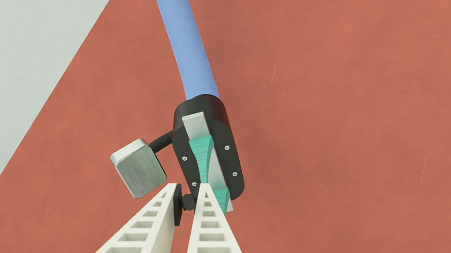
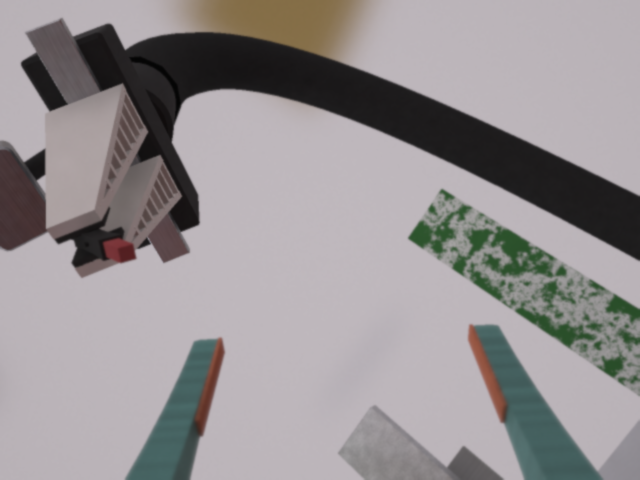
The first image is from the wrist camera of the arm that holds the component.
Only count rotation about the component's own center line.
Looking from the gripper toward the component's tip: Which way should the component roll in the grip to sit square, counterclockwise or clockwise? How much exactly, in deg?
19.4° clockwise
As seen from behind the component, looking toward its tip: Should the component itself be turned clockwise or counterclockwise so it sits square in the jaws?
clockwise
